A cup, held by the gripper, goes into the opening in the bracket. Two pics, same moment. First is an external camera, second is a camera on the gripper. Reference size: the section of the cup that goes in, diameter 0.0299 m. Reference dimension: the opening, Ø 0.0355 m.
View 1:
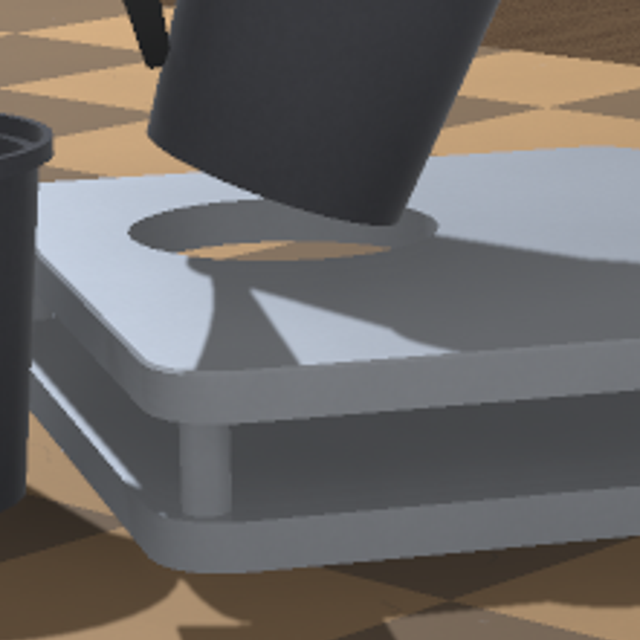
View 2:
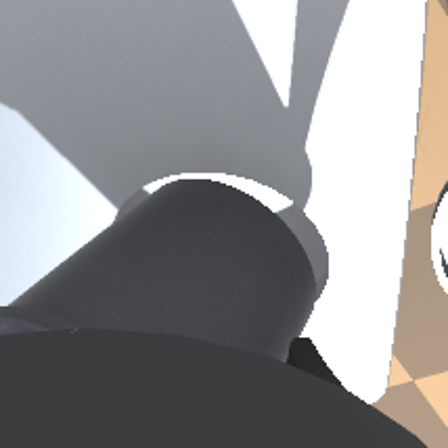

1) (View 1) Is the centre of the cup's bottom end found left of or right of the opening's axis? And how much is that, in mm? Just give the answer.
1.0 mm left

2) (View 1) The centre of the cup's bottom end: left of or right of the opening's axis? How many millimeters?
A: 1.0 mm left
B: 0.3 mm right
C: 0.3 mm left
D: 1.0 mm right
A

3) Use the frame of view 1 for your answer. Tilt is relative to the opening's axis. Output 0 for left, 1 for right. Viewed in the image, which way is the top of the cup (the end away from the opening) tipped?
1

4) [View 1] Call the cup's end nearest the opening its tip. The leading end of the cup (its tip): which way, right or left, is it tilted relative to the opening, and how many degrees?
Left, 20.2°

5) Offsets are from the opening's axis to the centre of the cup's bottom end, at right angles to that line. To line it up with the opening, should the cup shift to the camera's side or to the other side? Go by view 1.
the other side
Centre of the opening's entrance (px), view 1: [283, 228]
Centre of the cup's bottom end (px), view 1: [273, 175]
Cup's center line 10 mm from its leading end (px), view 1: [302, 90]
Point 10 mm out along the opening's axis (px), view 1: [281, 140]
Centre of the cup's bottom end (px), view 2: [224, 264]
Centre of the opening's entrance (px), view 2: [218, 259]
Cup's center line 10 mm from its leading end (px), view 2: [189, 305]
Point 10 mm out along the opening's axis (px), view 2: [207, 305]
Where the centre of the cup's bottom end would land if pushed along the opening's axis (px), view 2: [232, 231]
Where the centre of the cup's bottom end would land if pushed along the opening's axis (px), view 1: [275, 240]

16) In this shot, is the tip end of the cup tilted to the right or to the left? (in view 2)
It's tilted to the right.
